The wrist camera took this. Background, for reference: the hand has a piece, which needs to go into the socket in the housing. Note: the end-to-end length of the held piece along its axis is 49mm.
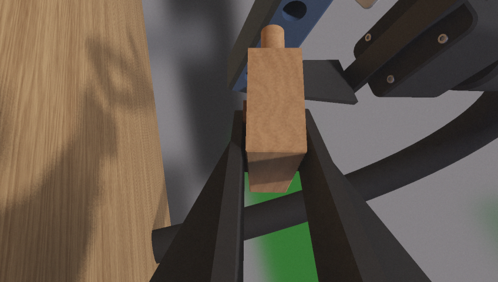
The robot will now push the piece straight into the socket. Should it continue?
No. Swing the piece's rear end 4° right and 7° closer to the camera, pivoting on its leading end. Roll it 23° clockwise, as seen from its rear end. Shift the piece 1 mm right and 2 mm closer to the camera. Then slide it straight in.
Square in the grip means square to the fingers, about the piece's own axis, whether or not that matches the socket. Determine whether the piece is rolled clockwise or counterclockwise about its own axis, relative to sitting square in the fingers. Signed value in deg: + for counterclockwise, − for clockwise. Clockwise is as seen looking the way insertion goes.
0
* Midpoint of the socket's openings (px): [271, 48]
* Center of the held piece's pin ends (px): [270, 63]
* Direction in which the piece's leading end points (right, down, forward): [0.02, -0.94, 0.35]
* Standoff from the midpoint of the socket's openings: 7 mm
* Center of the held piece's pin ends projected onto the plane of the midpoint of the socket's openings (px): [269, 51]
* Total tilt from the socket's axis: 8°
